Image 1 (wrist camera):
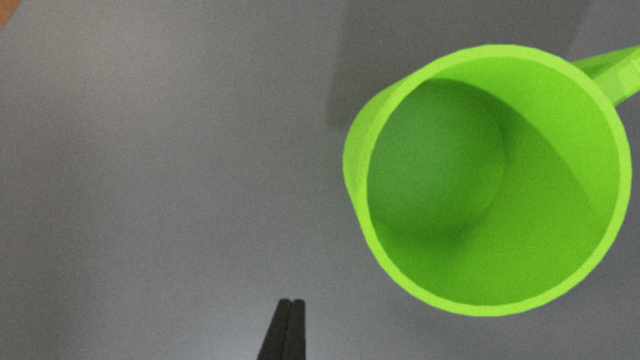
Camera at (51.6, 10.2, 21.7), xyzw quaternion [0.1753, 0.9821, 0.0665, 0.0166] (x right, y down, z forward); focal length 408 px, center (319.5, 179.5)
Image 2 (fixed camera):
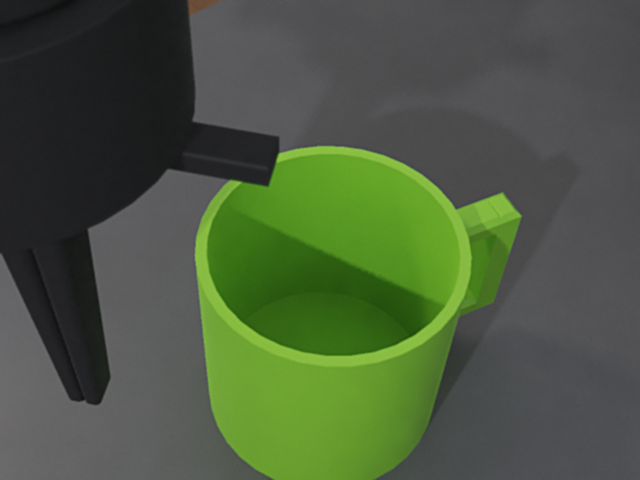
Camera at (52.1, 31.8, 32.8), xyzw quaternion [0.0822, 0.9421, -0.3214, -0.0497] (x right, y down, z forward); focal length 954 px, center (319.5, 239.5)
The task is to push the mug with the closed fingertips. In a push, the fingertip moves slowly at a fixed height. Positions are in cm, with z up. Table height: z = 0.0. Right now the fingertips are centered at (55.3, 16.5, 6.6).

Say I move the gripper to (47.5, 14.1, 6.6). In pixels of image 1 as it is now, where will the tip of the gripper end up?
(462, 184)

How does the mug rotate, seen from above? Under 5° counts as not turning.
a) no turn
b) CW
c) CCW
a

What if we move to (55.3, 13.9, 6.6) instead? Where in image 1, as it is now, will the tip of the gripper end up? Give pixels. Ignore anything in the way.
(268, 250)

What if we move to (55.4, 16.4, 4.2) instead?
(292, 286)

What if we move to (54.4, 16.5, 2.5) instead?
(314, 266)

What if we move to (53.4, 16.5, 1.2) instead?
(332, 252)

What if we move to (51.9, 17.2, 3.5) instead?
(369, 270)
